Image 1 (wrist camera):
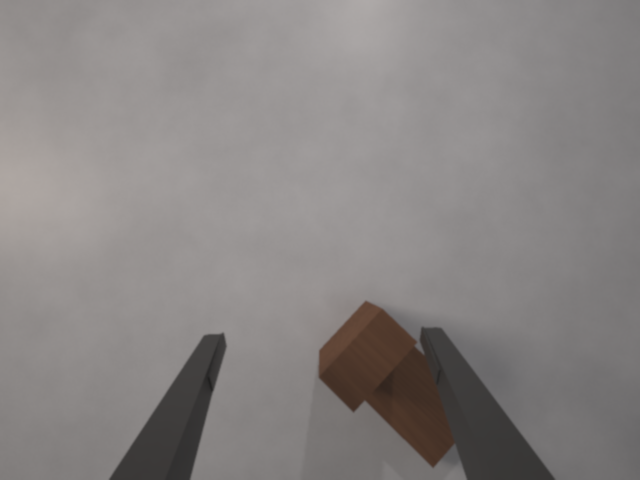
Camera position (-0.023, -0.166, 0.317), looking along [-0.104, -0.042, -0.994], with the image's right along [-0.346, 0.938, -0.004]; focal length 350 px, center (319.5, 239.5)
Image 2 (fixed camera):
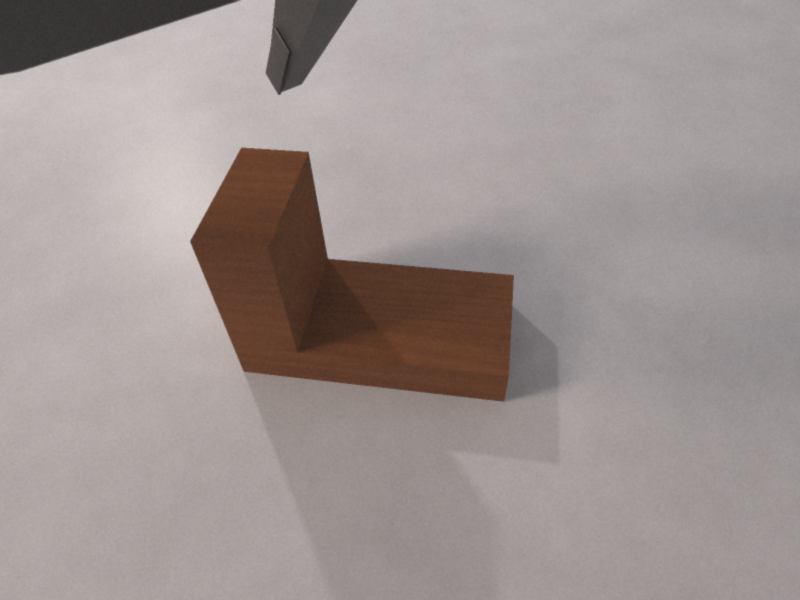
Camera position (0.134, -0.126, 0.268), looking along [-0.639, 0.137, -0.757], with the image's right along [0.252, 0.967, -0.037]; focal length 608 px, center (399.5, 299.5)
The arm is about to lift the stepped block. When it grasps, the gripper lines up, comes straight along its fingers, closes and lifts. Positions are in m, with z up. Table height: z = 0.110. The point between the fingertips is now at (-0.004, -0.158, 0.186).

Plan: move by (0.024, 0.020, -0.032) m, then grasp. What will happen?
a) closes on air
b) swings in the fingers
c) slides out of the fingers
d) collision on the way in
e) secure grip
c
